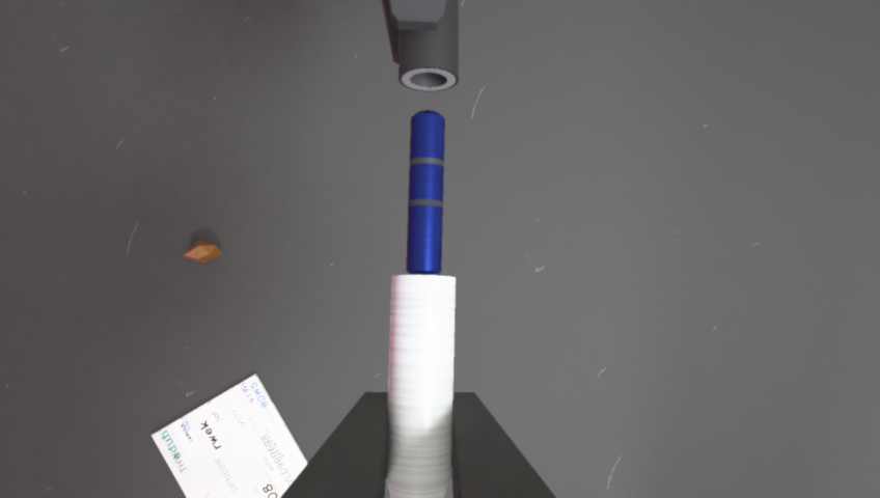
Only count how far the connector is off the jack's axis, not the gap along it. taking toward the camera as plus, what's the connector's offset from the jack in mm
+2.4 mm
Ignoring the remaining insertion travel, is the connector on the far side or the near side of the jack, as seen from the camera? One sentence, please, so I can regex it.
It is on the near side.
